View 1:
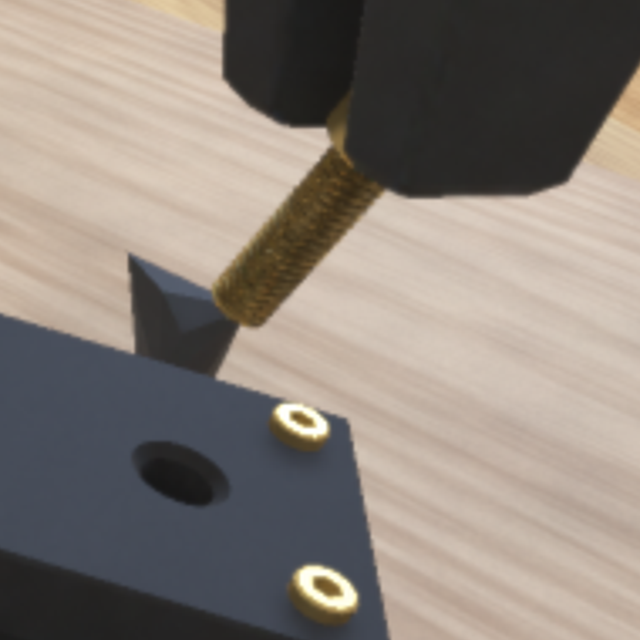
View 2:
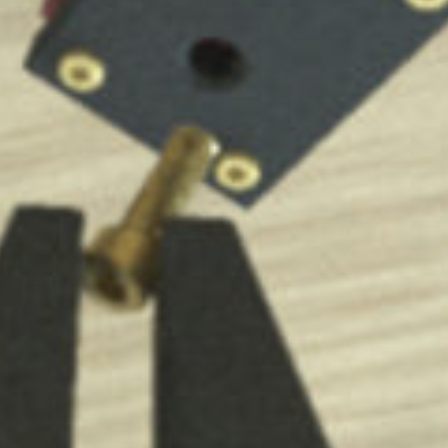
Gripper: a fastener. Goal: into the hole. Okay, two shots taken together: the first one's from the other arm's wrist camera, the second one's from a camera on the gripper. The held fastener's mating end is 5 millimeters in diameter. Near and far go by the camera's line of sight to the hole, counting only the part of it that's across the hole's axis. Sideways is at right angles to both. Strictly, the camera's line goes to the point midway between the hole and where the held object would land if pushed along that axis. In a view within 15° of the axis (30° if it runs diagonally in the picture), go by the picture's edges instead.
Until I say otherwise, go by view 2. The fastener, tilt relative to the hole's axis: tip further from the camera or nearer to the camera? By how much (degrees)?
7° nearer

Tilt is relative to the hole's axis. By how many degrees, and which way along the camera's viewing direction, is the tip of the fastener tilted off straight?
7° toward the camera

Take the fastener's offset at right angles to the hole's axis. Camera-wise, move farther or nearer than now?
Farther

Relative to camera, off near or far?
Near
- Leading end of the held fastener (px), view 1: [237, 304]
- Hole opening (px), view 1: [180, 473]
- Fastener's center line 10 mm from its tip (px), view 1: [317, 214]
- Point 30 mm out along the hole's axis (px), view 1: [328, 146]
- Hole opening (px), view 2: [212, 63]
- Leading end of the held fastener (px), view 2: [195, 143]
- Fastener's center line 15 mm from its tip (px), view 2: [135, 244]
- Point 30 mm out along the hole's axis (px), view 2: [175, 248]
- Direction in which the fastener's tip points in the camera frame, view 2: [0.43, -0.54, 0.72]
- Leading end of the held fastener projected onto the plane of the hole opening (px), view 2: [213, 51]
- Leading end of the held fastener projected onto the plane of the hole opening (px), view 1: [162, 473]

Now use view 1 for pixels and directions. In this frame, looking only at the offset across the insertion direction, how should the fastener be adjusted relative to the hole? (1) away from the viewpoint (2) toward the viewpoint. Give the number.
1

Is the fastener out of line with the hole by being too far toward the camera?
Yes
